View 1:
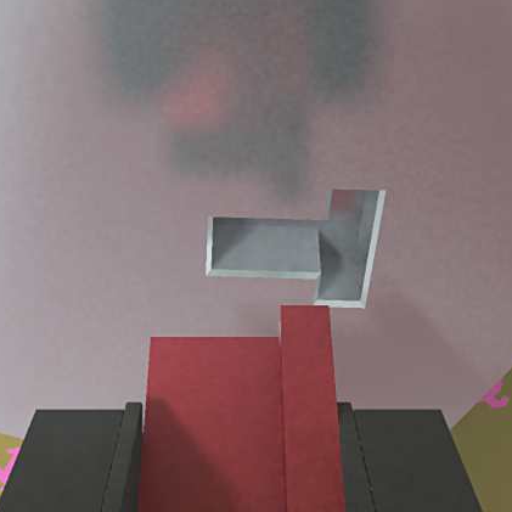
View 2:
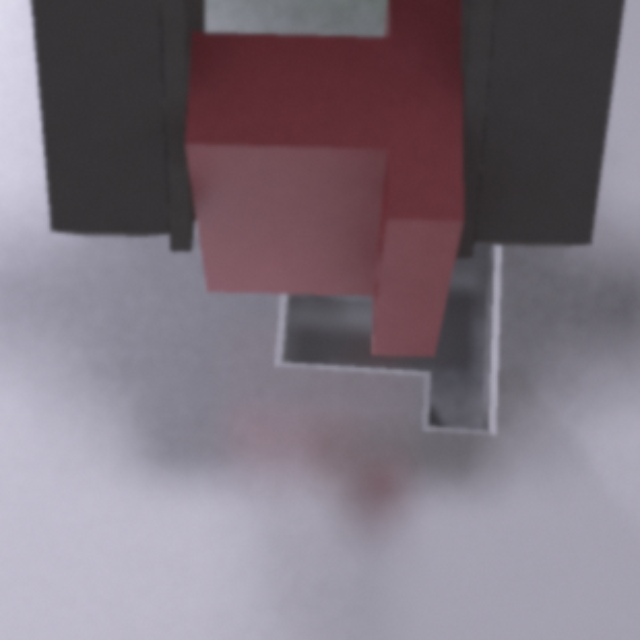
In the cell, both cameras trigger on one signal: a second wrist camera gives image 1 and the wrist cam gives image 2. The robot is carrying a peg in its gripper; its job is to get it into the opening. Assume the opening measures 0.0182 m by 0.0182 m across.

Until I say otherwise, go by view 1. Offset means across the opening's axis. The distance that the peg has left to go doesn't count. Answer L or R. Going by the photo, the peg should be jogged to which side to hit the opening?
R
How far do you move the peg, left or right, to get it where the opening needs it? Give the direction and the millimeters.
6.0 mm right
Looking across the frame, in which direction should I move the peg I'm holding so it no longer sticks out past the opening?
To the right.
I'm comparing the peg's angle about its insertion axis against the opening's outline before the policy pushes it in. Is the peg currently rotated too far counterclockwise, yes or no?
Yes.
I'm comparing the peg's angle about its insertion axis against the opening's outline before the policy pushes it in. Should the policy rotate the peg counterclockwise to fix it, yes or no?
No.
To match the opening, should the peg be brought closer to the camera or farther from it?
Farther
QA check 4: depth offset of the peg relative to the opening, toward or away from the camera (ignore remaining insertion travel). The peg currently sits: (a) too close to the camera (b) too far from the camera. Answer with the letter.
a
